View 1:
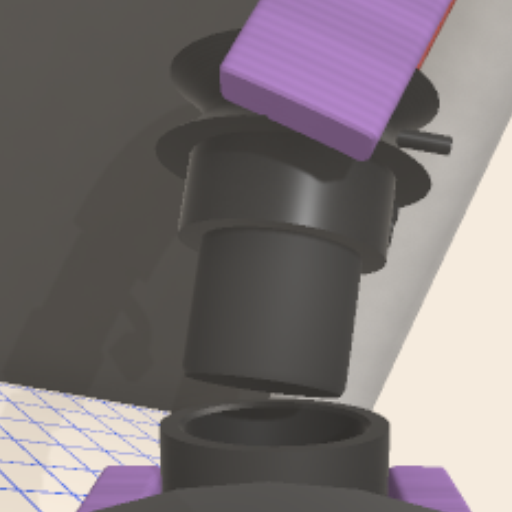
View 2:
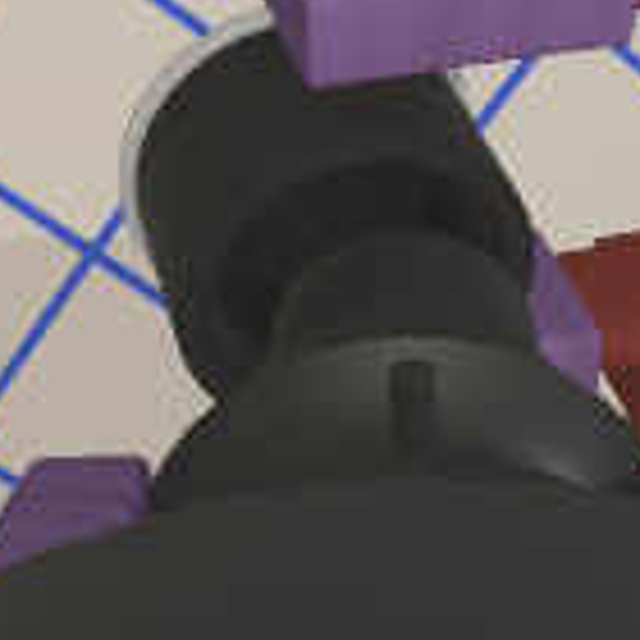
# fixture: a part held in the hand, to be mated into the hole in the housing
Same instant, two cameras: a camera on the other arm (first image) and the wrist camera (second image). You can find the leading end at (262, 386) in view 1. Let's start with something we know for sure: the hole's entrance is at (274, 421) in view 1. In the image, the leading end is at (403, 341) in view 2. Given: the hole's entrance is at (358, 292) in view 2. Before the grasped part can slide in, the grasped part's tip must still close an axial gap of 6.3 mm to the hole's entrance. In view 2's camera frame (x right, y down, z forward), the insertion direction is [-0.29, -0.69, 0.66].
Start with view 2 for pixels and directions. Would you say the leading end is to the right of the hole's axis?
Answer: yes
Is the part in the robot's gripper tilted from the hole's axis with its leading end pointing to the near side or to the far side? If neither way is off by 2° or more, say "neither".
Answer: far side
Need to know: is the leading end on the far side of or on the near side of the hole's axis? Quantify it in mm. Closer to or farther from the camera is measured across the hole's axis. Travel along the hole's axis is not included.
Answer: far side, 2.7 mm
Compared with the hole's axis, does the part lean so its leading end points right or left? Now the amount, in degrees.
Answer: right, 12°
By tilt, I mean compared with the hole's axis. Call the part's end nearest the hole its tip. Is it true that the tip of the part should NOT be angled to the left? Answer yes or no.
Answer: no
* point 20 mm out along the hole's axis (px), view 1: (274, 296)
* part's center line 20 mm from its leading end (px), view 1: (279, 261)
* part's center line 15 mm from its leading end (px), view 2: (406, 428)
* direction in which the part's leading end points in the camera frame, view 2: [-0.02, -0.62, 0.78]
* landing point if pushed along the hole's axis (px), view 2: (385, 303)
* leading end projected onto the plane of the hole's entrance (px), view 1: (262, 425)
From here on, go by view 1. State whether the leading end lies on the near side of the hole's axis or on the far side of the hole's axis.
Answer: near side
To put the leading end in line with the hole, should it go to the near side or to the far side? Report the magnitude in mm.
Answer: far side, 2.7 mm
